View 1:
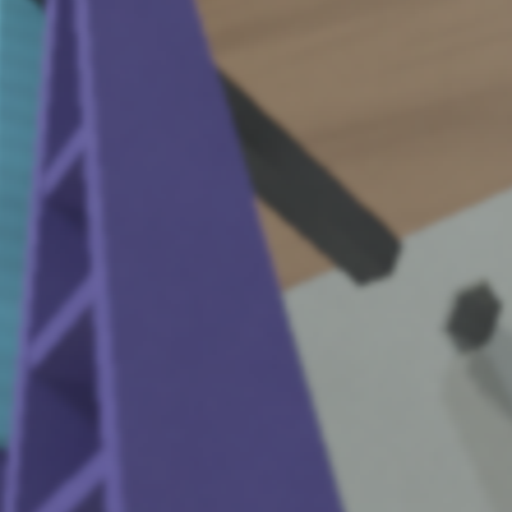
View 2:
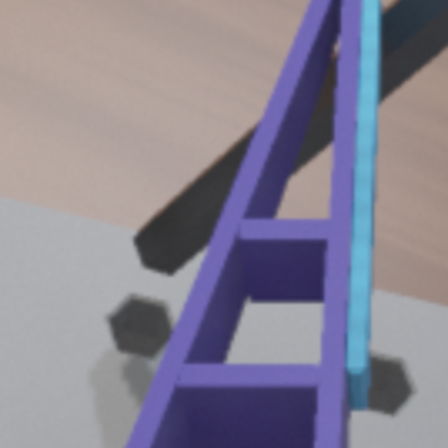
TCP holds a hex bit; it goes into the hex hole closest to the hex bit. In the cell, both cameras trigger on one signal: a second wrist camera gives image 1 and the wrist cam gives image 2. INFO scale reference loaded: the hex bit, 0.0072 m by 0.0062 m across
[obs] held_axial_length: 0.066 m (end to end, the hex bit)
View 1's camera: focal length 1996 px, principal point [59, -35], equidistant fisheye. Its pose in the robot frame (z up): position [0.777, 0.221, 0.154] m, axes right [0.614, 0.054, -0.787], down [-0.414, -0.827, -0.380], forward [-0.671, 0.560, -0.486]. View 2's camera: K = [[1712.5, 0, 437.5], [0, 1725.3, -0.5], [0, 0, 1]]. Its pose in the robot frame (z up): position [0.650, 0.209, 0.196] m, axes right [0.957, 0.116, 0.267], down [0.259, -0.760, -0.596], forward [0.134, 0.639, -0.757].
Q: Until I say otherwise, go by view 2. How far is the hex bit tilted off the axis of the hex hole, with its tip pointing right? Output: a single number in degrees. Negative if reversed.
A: -19
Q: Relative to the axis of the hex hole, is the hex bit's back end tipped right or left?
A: right
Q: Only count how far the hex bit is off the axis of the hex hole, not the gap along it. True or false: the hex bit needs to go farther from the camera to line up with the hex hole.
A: False
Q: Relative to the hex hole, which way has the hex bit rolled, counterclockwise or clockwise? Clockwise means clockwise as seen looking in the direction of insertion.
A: counterclockwise
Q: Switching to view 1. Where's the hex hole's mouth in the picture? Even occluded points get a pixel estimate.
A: [471, 317]
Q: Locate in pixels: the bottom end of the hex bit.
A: [374, 256]
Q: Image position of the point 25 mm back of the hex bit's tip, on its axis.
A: [255, 148]
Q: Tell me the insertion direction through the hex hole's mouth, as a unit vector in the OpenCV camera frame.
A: [0.79, 0.38, 0.49]
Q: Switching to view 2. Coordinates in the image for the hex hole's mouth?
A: [142, 326]
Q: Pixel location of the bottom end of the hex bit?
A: [158, 249]
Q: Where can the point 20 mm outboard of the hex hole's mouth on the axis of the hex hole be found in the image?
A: [166, 243]
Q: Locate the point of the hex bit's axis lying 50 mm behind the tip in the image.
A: [400, 40]
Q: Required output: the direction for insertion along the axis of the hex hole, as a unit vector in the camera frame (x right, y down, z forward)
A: [-0.27, 0.60, 0.76]
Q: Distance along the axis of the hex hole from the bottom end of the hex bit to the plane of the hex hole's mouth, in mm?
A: 14 mm
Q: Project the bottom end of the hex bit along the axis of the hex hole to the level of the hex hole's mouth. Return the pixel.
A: [142, 305]
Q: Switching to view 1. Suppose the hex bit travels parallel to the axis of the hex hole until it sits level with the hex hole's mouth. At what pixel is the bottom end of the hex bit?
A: [465, 295]
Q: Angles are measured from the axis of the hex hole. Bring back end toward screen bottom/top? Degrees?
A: Toward screen bottom, 11°
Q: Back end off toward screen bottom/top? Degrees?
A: Toward screen top, 11°
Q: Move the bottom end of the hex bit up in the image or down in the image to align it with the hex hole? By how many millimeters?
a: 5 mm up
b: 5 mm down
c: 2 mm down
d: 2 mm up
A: c
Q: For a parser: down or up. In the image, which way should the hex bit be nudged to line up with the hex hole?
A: down
